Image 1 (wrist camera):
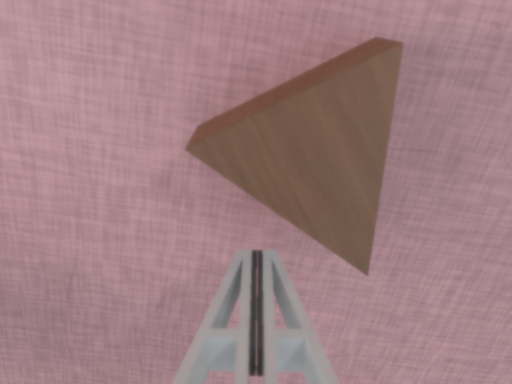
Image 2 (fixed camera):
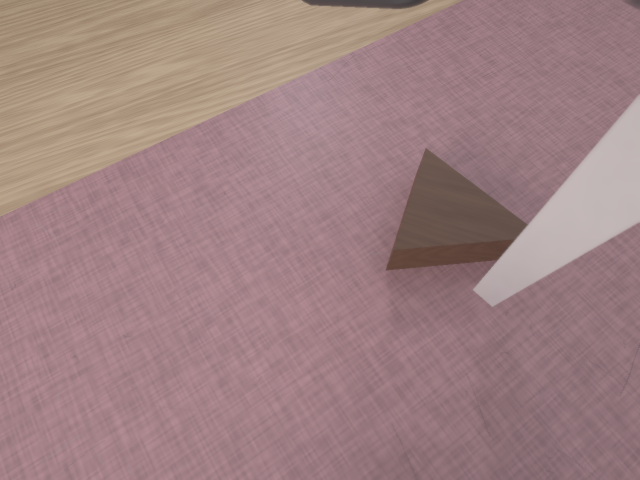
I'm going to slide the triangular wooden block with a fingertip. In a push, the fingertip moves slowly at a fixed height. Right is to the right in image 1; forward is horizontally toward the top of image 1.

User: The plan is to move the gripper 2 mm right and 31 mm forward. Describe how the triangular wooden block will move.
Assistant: It slides, and turns clockwise by about 20° (seen from above).

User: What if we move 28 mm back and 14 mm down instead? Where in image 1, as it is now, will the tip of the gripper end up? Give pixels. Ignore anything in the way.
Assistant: (257, 303)

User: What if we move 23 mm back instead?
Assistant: (257, 323)

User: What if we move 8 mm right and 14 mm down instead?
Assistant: (284, 235)
